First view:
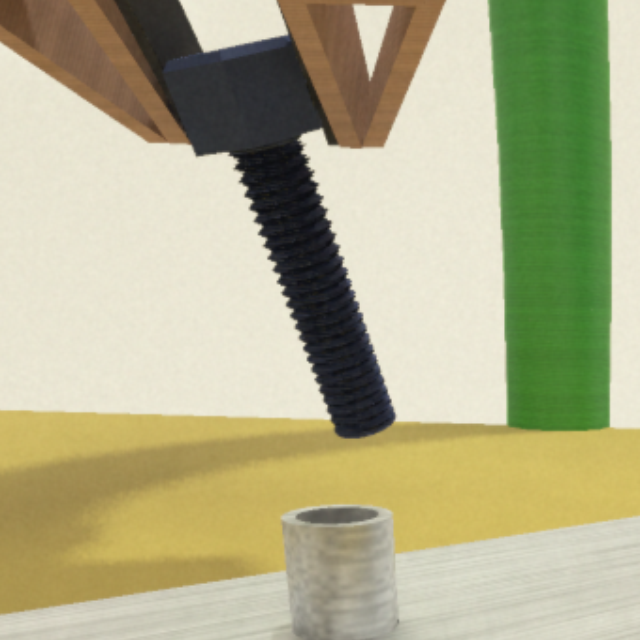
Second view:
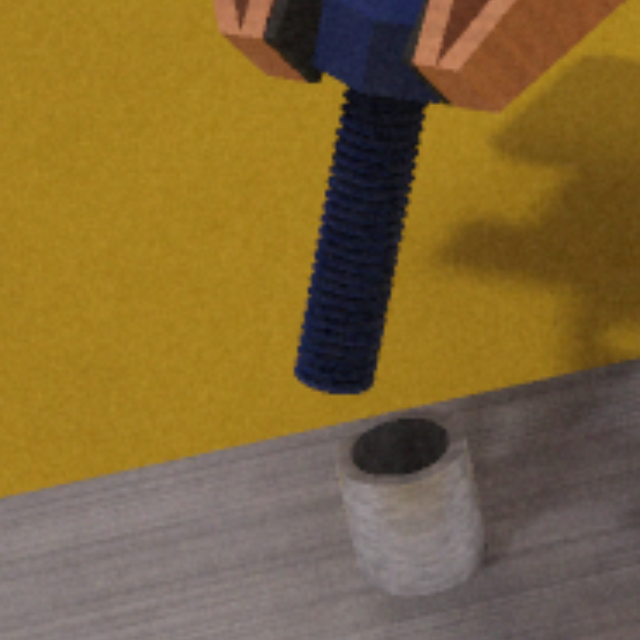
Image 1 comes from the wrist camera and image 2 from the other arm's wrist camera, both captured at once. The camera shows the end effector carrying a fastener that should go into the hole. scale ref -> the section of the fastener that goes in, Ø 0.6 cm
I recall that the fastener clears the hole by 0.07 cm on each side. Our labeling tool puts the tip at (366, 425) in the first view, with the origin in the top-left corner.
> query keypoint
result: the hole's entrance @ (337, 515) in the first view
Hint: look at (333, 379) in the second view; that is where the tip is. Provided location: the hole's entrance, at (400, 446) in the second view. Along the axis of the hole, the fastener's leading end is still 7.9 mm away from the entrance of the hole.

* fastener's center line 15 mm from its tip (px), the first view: (306, 259)
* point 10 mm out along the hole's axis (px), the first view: (329, 404)
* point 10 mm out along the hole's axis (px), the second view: (378, 339)
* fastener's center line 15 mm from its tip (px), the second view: (368, 192)
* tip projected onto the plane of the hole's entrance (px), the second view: (352, 463)
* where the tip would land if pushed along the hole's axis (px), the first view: (371, 509)
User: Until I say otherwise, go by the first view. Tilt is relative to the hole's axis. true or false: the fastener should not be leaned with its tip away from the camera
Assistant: true
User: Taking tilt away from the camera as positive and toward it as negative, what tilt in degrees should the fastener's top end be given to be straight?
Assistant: +15.0°
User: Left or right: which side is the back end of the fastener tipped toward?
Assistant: Left
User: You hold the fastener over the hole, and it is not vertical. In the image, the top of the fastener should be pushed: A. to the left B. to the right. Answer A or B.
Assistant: B
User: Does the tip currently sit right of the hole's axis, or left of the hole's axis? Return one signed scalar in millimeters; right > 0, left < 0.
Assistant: 3.1
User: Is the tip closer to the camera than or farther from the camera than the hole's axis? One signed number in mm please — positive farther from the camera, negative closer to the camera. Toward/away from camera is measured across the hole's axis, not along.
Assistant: 2.2
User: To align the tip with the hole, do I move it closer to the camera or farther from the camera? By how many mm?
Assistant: 2.2 mm closer
